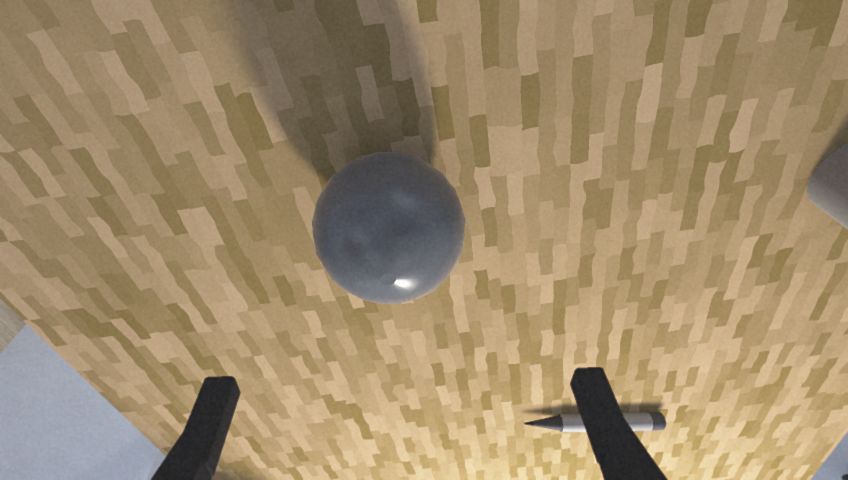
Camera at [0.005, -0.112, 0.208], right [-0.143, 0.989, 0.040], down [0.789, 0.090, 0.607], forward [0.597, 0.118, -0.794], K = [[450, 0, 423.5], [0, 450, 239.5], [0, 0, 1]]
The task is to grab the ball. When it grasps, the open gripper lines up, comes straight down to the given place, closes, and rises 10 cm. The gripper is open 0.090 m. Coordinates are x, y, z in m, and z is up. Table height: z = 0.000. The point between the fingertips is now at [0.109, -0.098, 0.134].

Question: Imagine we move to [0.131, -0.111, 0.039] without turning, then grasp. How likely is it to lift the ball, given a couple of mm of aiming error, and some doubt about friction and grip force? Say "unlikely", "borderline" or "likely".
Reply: likely

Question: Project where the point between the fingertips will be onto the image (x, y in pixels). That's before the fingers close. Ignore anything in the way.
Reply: [372, 233]

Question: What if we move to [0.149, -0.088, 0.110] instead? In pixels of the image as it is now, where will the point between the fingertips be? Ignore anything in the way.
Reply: [421, 390]

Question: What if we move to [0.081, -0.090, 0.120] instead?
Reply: [451, 270]
